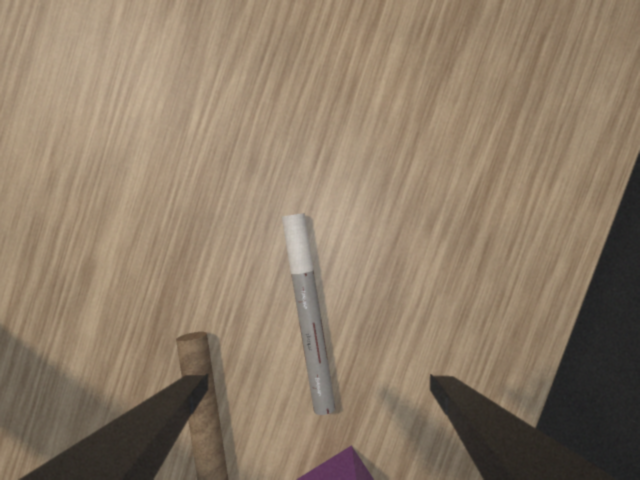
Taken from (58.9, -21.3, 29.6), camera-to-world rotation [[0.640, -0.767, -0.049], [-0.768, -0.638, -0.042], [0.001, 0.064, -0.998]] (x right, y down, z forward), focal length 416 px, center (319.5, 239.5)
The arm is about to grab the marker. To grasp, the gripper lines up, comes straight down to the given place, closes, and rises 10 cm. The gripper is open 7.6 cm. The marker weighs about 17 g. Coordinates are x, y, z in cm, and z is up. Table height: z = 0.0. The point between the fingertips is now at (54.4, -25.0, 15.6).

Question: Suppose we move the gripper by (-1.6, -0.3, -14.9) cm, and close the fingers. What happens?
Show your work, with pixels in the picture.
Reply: Open fingertips: (253, 315) and (362, 315)
Their height above the table: 0.8 cm
Way in: clear.
The fingers overlap it by 0.8 cm from their tips.
Width at the pads: 1.6 cm
Once gripped, the pads press on it about 10° from head-on.
Weight: about 17 g
Center of mass: (309, 313), 0.2 cm horizontally from the middle of where it's gripped
The pads can hold that.
Answer: It's held firmly, and lifts cleanly.
